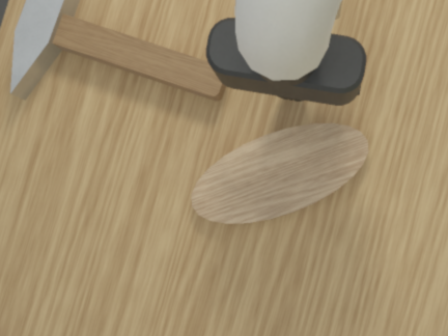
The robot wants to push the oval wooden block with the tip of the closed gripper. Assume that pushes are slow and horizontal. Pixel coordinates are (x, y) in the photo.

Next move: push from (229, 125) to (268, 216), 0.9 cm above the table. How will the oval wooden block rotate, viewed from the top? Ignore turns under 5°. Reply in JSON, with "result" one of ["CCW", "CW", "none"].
{"result": "CCW"}
